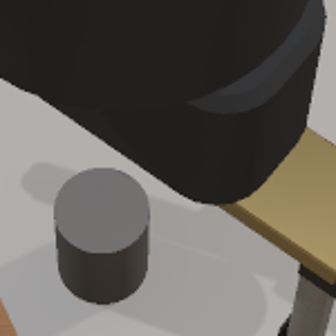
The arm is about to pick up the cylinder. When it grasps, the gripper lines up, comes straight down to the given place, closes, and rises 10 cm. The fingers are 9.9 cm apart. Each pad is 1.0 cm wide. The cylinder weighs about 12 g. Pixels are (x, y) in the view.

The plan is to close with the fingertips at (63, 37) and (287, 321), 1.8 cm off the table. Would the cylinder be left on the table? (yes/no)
yes
